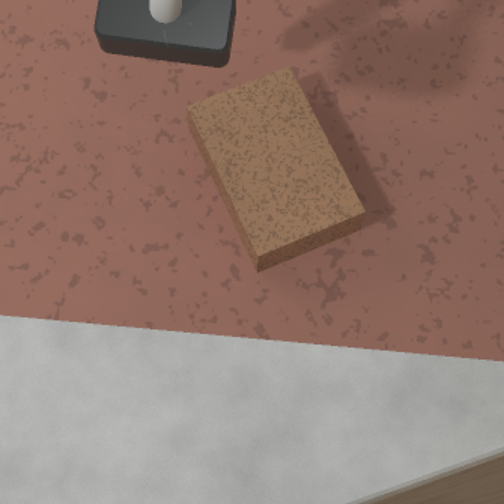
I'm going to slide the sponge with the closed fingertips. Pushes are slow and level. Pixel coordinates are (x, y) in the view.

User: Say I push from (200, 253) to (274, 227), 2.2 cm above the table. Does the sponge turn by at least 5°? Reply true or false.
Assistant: true
